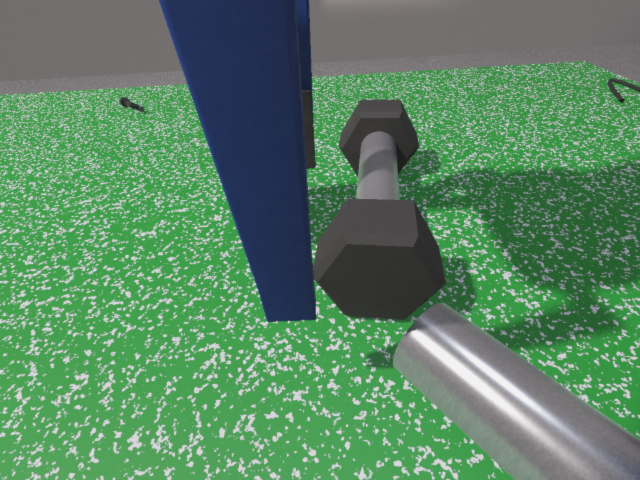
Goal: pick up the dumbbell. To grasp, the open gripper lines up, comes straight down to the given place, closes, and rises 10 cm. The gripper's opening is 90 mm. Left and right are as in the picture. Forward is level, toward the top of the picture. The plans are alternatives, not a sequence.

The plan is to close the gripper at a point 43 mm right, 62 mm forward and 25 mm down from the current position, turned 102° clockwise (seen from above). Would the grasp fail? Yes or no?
No

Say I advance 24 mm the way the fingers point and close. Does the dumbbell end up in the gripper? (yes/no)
no

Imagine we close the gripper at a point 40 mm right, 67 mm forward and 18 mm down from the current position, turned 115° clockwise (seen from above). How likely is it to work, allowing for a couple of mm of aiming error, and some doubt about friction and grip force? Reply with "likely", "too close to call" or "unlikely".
unlikely
